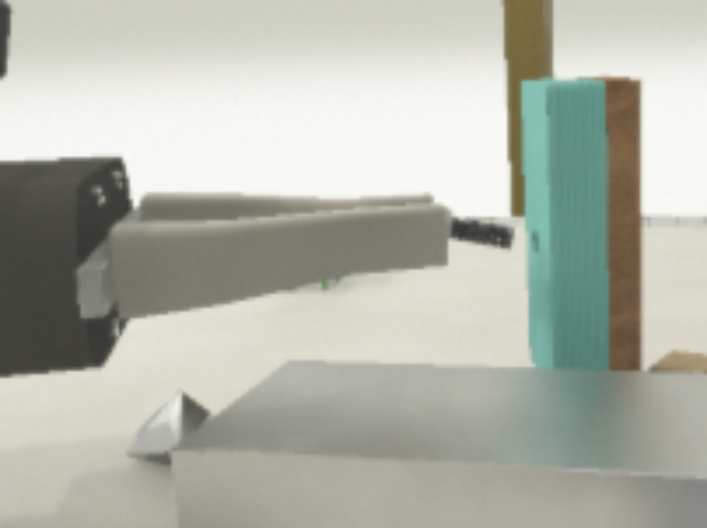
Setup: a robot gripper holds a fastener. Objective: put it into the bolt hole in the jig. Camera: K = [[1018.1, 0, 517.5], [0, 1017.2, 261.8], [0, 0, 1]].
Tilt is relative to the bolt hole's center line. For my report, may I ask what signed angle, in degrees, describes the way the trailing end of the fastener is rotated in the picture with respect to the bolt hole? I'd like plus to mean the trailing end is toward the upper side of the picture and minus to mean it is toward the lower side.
+14°

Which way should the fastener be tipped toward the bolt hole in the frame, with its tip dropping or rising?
rising

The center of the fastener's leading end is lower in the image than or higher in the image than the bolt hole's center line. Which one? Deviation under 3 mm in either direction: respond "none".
none

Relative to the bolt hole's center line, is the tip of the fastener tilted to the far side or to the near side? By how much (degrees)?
Hard to tell from this view: somewhere between 16 degrees to the near side and 18 degrees to the far side. A closer look or another angle would help.

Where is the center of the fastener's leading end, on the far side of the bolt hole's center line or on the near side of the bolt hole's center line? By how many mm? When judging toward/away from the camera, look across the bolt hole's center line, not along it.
Hard to tell from this view: somewhere between 10 mm to the near side and 11 mm to the far side. A closer look or another angle would help.

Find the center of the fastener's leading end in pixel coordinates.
[511, 238]

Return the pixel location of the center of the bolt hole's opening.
[535, 241]

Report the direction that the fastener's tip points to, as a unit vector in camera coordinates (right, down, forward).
[0.96, 0.16, 0.22]

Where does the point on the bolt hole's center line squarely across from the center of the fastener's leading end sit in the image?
[506, 243]

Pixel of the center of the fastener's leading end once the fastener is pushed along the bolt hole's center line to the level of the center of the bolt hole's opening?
[540, 236]
